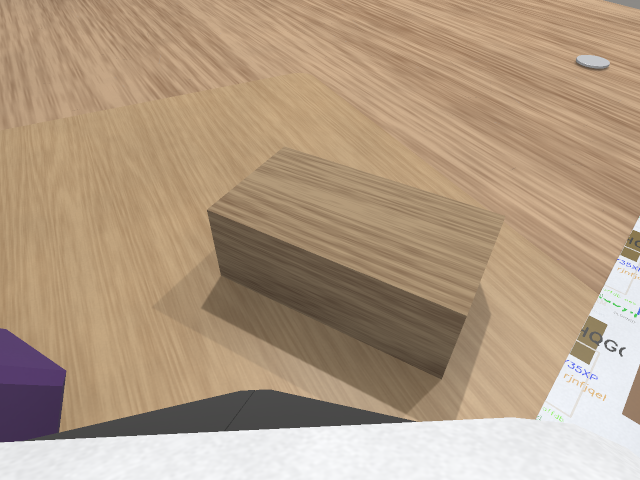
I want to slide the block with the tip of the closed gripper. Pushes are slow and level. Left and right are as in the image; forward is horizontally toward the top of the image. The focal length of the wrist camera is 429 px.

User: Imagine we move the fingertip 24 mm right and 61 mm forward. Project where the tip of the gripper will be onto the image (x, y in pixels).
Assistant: (345, 237)

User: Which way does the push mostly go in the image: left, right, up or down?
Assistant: up

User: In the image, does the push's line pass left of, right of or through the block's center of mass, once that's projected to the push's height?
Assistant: Through it

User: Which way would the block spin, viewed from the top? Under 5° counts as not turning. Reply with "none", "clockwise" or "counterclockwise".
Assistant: none

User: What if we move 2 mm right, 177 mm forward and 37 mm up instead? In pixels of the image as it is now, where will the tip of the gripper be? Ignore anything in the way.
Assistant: (293, 17)
